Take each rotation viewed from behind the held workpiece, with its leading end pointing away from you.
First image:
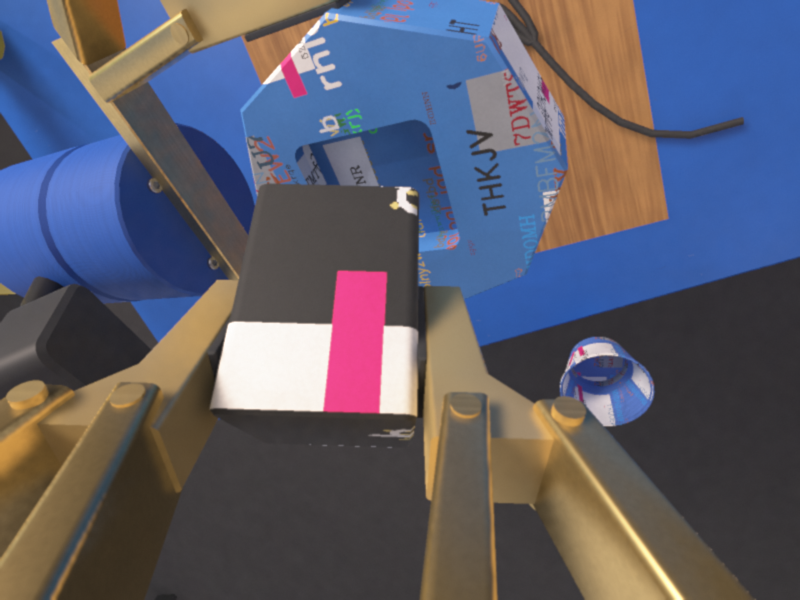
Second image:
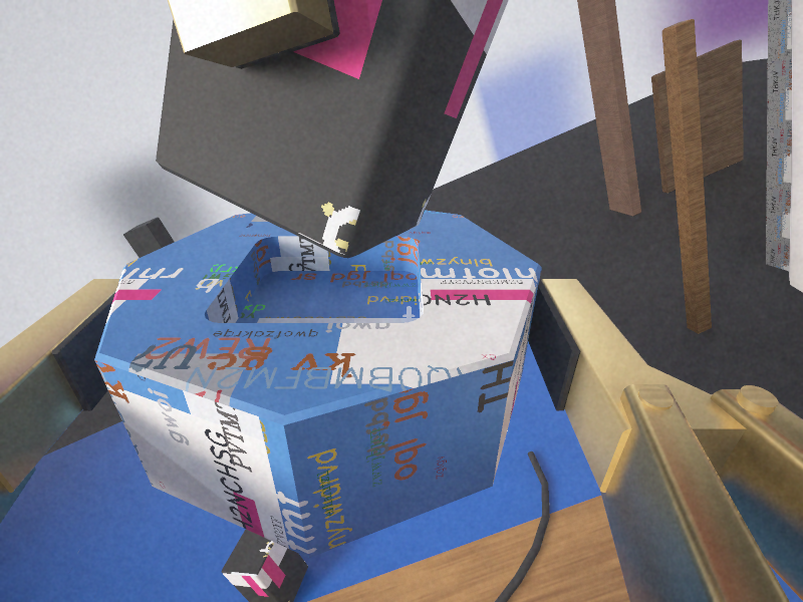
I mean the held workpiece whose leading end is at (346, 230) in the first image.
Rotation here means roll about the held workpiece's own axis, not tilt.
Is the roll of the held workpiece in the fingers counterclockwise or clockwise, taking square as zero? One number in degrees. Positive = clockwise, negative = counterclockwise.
0
